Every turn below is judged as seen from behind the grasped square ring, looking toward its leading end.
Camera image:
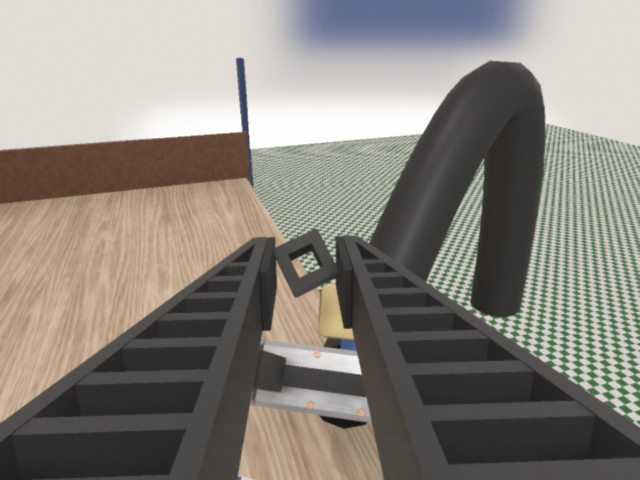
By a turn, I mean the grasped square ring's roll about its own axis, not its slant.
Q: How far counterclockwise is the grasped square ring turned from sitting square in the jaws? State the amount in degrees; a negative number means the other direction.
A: 25
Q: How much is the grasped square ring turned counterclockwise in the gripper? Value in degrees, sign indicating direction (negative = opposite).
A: 25
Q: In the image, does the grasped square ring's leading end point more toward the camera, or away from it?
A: away
